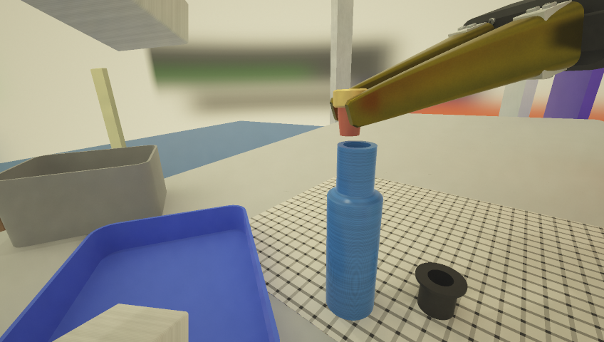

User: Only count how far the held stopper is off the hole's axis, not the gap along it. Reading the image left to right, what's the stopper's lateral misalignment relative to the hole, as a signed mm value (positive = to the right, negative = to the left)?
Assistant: -5 mm
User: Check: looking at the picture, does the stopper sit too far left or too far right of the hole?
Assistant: Too far left
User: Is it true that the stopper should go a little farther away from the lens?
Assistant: No
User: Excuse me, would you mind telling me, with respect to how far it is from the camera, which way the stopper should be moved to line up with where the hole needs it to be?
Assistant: Nearer the camera
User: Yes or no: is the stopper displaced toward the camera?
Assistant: No
